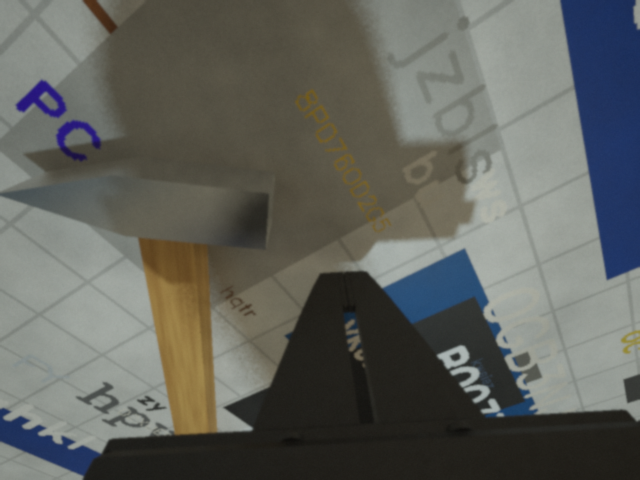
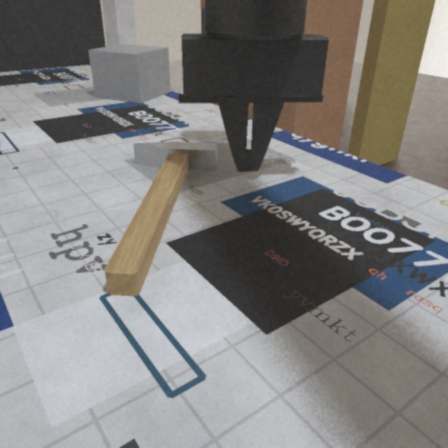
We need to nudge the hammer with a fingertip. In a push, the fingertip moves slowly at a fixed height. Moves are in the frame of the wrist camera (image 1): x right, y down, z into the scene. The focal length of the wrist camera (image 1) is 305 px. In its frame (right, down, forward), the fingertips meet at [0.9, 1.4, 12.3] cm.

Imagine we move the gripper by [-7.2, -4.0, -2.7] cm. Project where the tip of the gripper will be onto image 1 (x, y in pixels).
[120, 156]

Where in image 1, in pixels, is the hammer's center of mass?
[178, 233]

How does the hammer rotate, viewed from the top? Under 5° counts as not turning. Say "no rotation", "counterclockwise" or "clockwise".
counterclockwise
